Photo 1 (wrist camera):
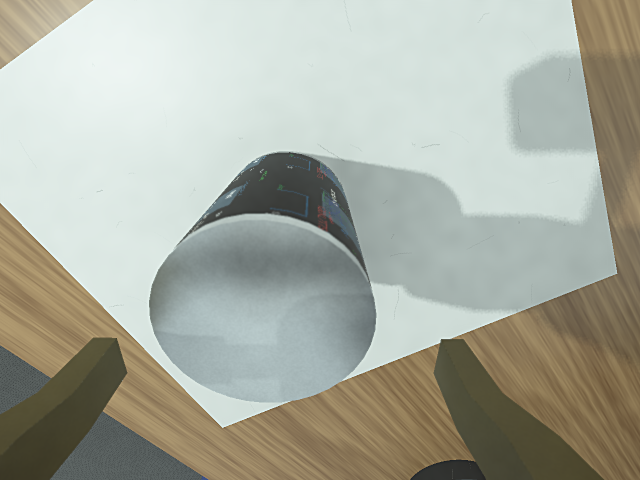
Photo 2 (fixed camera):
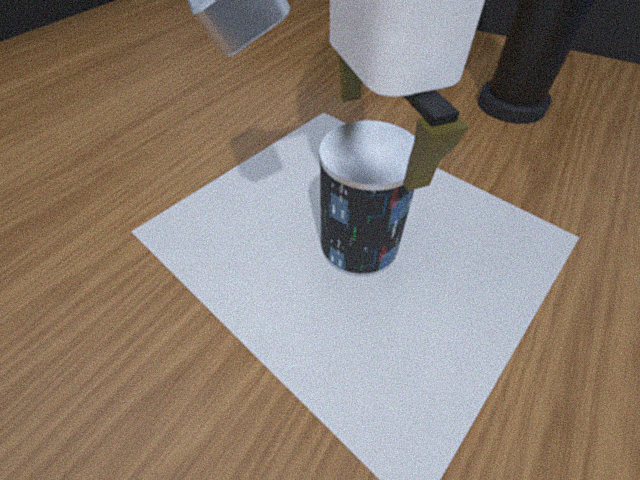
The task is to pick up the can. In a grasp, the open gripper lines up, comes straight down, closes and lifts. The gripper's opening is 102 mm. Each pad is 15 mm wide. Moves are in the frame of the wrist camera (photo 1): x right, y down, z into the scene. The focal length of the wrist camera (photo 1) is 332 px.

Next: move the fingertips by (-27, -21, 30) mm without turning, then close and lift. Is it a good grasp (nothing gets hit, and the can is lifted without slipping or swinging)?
No.
